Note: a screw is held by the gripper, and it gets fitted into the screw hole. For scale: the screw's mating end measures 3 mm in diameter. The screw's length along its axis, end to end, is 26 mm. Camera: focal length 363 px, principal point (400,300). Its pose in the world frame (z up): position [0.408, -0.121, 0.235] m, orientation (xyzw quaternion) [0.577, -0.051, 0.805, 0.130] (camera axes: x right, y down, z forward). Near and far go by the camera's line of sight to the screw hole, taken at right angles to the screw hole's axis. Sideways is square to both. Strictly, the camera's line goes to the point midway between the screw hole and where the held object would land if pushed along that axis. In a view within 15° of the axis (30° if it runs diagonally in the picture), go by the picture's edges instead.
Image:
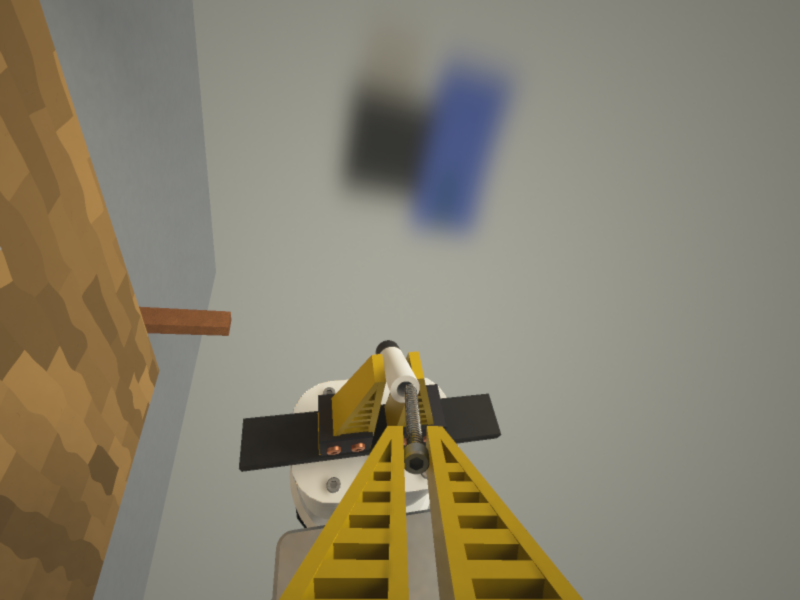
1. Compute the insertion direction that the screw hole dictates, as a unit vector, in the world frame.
[1.00, 0.00, 0.09]
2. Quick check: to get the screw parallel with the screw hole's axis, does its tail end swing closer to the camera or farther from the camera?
Farther
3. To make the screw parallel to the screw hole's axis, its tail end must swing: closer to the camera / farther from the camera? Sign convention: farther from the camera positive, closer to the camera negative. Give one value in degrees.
6
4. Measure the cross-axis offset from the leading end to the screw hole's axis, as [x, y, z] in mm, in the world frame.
[0.1, -0.2, -1.2]
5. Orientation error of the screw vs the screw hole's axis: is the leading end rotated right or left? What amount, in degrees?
10° right
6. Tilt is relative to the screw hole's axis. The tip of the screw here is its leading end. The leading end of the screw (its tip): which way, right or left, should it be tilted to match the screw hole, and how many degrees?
Left, 10°
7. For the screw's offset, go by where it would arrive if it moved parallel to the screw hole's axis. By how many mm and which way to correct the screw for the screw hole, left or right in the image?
1.1 mm left
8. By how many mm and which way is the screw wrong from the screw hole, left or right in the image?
1.1 mm right
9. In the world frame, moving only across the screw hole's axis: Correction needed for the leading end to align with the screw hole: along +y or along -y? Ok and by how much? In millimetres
0.2 mm -y
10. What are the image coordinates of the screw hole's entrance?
(405,389)
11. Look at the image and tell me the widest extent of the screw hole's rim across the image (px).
17
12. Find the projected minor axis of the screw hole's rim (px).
15
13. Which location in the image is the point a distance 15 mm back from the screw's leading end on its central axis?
(413,425)
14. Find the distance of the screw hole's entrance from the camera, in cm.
8.9 cm
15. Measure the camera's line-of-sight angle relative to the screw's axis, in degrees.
28
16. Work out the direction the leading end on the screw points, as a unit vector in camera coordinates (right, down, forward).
[-0.01, -0.24, 0.97]
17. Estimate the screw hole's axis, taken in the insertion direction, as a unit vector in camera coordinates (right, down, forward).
[-0.22, -0.26, 0.94]
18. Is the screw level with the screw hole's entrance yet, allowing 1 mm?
Yes
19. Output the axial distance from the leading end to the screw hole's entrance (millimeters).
0.4
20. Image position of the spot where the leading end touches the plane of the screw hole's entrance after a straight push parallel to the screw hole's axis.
(410,388)
